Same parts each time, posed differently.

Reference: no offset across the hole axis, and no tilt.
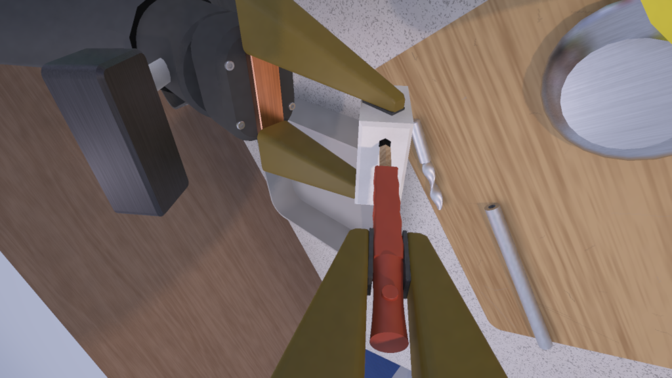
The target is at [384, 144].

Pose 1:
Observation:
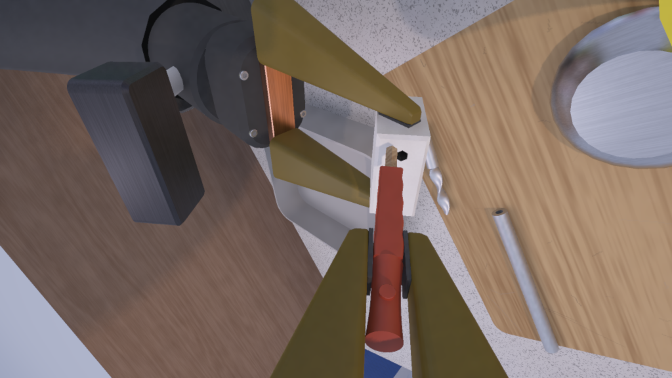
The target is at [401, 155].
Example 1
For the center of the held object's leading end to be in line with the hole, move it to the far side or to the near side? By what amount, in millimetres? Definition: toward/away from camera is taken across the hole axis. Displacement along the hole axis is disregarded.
5.2 mm to the far side

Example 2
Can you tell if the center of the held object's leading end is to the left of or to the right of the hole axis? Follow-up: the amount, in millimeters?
3.6 mm left
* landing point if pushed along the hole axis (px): [391, 145]
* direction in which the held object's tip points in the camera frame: [0.15, -0.62, 0.77]
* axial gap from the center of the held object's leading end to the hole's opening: 3.7 mm

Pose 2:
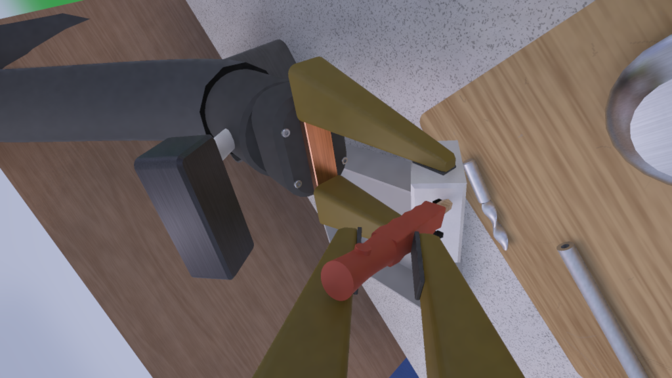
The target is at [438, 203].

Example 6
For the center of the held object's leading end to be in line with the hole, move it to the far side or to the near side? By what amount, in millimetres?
0.4 mm to the far side

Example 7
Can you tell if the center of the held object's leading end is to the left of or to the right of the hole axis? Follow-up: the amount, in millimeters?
2.9 mm right
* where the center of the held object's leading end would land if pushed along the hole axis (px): [446, 202]
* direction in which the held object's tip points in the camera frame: [0.56, -0.17, 0.81]
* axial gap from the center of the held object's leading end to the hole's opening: 1.3 mm

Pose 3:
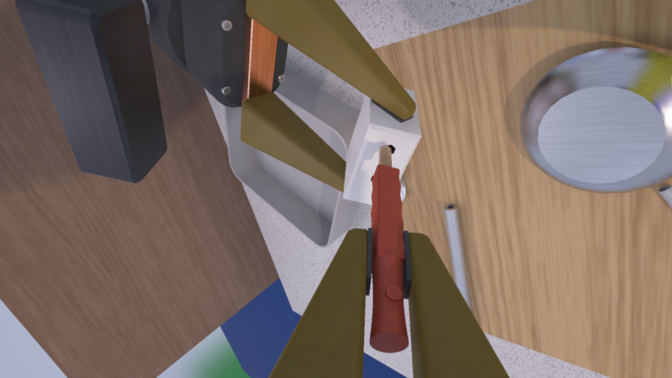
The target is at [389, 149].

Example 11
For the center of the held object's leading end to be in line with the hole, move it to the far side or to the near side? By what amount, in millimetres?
2.5 mm to the far side

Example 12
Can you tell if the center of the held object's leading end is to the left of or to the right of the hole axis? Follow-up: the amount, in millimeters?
1.5 mm left
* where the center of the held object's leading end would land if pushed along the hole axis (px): [384, 144]
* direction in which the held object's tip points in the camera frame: [0.10, -0.63, 0.77]
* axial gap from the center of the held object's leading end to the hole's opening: 3.1 mm

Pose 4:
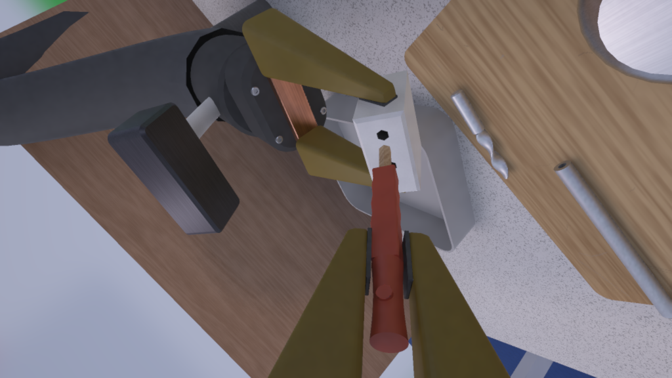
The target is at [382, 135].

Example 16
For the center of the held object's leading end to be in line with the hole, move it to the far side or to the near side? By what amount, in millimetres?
0.5 mm to the far side

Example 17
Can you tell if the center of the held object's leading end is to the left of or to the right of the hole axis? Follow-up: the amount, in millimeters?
1.6 mm right
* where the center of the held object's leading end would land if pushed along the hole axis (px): [387, 134]
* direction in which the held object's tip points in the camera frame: [0.10, -0.63, 0.77]
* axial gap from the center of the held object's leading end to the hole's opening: 9.6 mm

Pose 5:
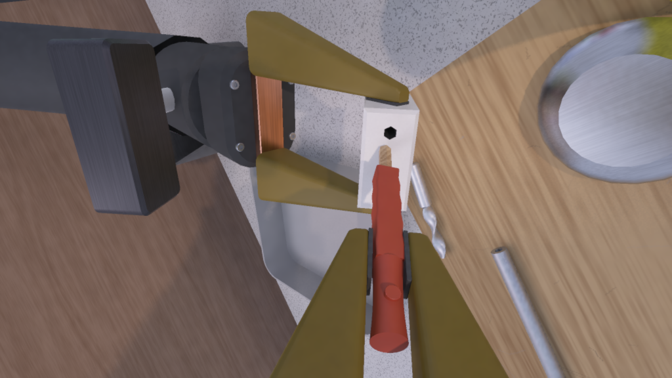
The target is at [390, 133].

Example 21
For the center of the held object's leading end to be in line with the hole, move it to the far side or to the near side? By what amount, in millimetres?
5.4 mm to the near side

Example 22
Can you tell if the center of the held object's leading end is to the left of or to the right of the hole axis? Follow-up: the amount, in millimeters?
2.7 mm left
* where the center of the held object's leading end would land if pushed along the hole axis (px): [384, 148]
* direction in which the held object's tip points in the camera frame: [0.10, -0.63, 0.77]
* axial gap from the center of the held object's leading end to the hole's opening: 1.4 mm

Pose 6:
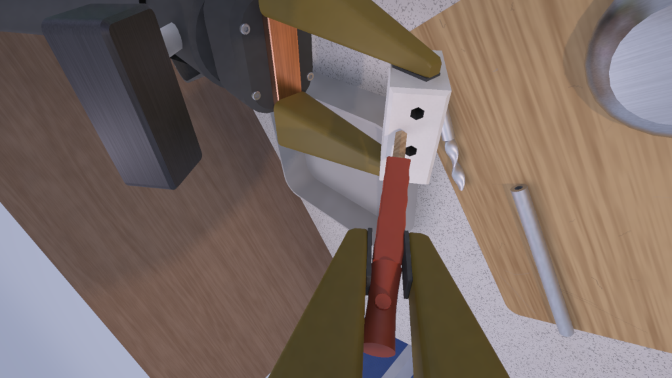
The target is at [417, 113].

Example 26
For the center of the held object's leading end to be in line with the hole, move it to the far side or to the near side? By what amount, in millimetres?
6.9 mm to the near side

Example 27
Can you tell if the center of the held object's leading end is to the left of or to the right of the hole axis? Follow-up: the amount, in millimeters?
5.7 mm left
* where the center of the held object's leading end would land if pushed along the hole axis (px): [401, 132]
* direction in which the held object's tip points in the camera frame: [0.19, -0.73, 0.65]
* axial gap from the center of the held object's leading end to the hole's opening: 1.7 mm

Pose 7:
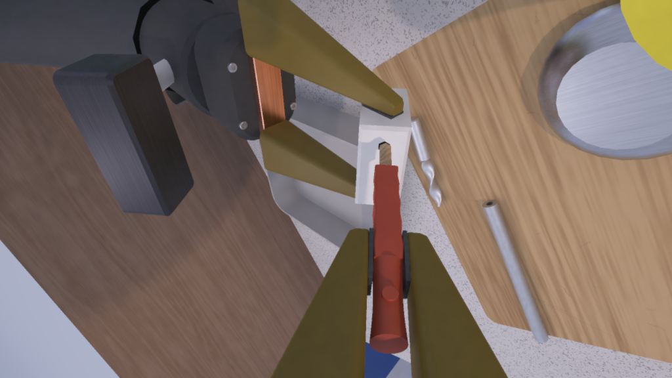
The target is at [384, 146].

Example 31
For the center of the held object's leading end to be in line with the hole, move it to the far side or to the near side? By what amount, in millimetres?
4.1 mm to the far side

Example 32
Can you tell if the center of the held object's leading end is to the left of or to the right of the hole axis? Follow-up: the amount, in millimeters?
0.4 mm right
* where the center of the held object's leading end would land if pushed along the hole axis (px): [385, 137]
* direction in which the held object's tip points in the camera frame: [0.10, -0.64, 0.76]
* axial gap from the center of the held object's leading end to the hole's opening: 7.1 mm
